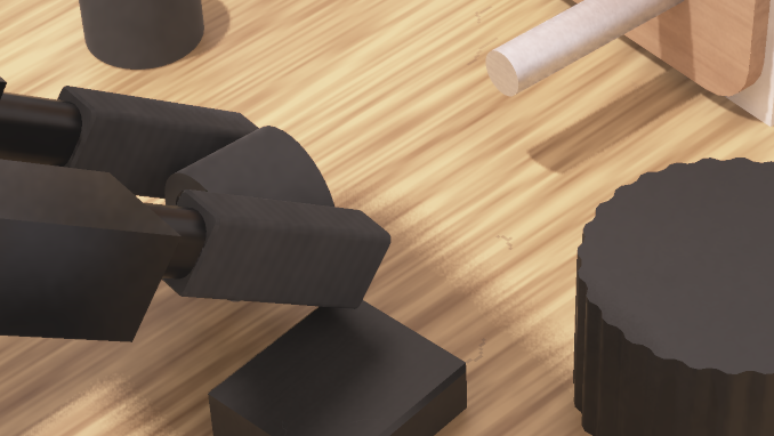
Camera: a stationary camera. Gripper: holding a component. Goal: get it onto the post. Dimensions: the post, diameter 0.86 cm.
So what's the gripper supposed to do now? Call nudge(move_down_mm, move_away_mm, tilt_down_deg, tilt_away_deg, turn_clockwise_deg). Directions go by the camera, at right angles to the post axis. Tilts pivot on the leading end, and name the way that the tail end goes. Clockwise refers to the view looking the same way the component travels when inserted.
nudge(-0.3, 0.7, 0, 0, 0)
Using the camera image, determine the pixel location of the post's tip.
(502, 73)
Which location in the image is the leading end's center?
(295, 189)
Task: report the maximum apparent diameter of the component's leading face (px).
141 px
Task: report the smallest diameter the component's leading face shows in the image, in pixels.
59 px
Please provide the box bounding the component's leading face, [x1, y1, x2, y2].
[253, 125, 339, 252]
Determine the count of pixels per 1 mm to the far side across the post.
3.0
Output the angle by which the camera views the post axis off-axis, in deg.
59 deg
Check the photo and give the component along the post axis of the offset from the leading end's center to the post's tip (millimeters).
45.0 mm
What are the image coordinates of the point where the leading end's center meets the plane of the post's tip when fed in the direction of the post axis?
(504, 74)
